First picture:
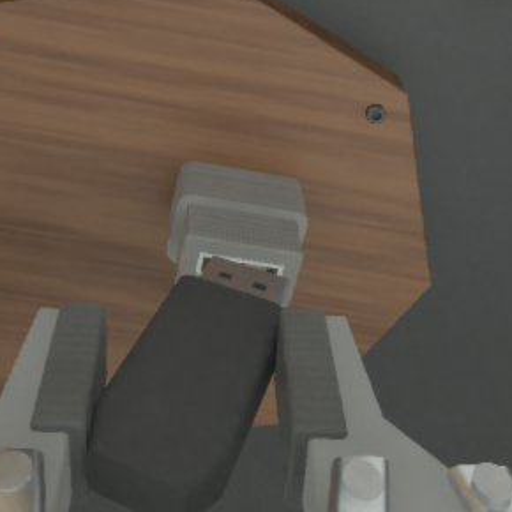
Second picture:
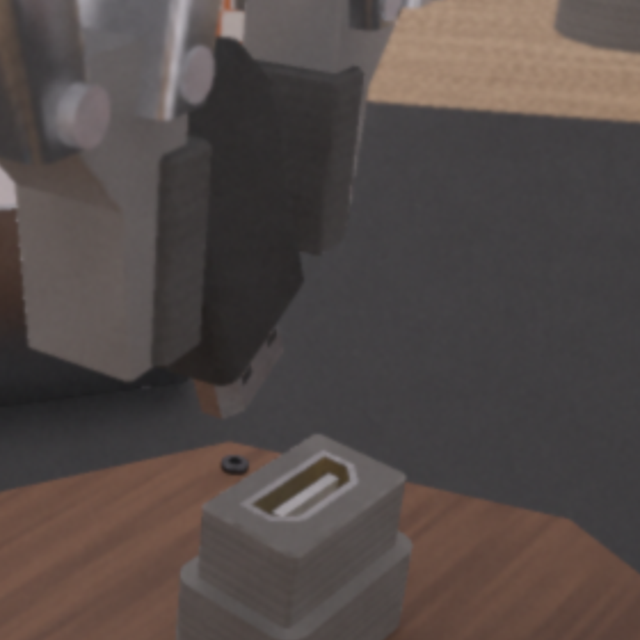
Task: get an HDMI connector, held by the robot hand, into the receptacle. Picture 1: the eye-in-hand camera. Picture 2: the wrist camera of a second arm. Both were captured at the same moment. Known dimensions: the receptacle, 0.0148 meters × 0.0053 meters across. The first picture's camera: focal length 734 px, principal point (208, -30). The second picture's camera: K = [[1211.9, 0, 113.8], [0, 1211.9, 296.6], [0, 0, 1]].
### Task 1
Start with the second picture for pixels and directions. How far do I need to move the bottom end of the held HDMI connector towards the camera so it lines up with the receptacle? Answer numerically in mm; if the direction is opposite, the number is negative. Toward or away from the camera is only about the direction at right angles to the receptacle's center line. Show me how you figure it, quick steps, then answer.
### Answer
The second picture: tip at (247, 376), receptacle at (307, 488)
The first picture: tip at (249, 276), receptacle at (238, 273)
Let g be the gap along the axis, d the offset away from the second picture's camera, and s the offset to the right in the second picture
s ≈ -8.2 mm
In the second picture it looks 11.9 mm out along the axis: 0.83 g + 0.55 d + 0.02 s = 11.9
In the first picture it looks 2.0 mm across the axis (right is positive): 0.94 d + 0.33 s = 2.0
Solving: g = 11.2 mm, d = 5.0 mm
Answer: +5.0
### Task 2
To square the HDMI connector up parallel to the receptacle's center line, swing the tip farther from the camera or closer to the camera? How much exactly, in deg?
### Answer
20° closer
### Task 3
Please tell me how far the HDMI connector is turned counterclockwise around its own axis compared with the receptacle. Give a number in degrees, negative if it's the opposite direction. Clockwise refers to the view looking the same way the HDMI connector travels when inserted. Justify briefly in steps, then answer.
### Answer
Across its tip, its midline runs from (231, 371) to (264, 381)
Matched to the receptacle, that would run from (232, 369) to (263, 383)
So it's rolled about 9° counterclockwise
Answer: +9
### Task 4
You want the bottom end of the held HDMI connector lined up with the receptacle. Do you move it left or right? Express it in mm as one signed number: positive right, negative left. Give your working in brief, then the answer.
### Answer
Tip at (247, 376), receptacle at (307, 488)
Gap along the axis ≈ 11.2 mm
Pushed straight in, it lands at (240, 457)
Its miss has a component of 69.5 px left
Scale that way ≈ 8.48 px/mm
Offset = 69.5 / 8.48 = 8.2 mm
Answer: +8.2
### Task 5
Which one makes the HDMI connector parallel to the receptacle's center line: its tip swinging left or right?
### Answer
left
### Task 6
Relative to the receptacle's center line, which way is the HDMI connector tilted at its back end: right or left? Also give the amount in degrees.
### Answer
11° left
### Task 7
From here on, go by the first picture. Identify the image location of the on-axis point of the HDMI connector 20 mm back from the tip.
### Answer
(205, 359)
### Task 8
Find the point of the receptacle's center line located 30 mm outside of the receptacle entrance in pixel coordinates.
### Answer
(245, 413)
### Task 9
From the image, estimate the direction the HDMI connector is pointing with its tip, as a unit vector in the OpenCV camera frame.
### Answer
[0.39, -0.26, 0.89]
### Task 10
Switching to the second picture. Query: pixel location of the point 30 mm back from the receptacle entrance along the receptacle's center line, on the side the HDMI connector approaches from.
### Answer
(335, 253)
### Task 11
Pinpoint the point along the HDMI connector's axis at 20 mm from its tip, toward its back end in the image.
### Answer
(219, 251)
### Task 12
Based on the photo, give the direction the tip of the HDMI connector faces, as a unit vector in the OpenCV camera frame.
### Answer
[0.22, 0.71, 0.67]
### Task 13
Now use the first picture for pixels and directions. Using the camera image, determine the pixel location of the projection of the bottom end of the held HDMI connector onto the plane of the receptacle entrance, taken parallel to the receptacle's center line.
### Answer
(247, 233)
